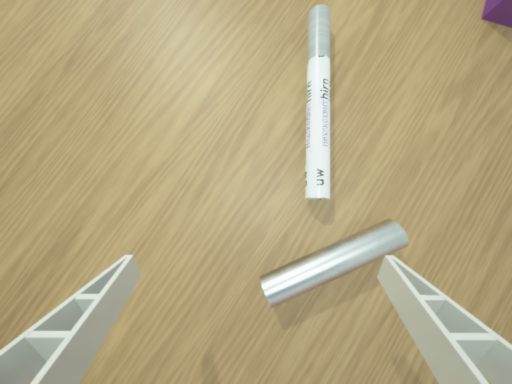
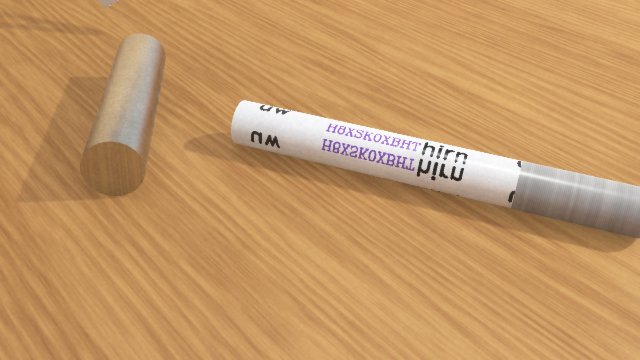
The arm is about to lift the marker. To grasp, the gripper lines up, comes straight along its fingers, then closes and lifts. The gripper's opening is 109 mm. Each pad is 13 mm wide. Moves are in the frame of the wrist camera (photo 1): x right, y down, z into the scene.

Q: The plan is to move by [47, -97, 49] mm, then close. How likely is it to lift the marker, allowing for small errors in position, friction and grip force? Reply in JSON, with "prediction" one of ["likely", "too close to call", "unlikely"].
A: {"prediction": "too close to call"}

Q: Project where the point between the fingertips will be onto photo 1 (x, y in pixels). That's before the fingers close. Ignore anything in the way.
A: [327, 97]
